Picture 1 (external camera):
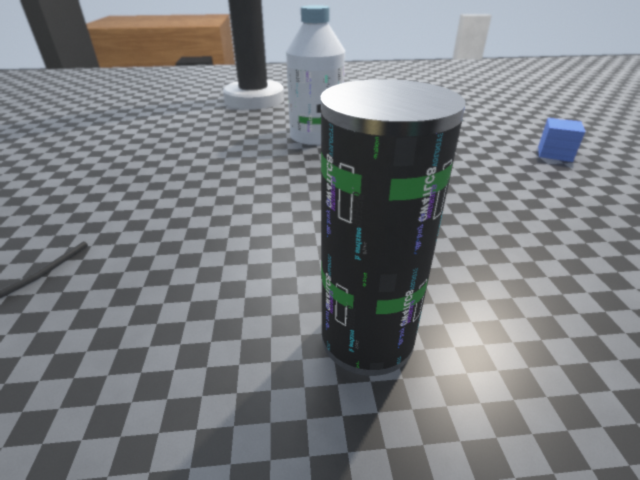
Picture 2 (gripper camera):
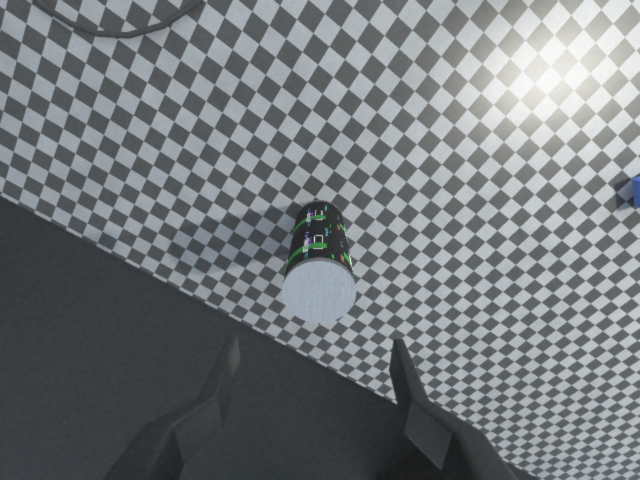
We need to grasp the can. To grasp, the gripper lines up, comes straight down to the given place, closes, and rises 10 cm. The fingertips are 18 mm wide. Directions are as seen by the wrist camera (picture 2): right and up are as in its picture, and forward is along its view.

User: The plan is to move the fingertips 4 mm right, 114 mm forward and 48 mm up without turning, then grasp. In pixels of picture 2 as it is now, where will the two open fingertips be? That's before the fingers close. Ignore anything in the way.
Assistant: [283, 236] and [363, 237]

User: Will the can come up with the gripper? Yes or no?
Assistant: No

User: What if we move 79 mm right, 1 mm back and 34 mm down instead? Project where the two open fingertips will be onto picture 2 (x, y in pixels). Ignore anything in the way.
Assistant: [437, 438] and [588, 441]

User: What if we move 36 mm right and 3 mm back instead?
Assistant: [329, 355] and [484, 358]
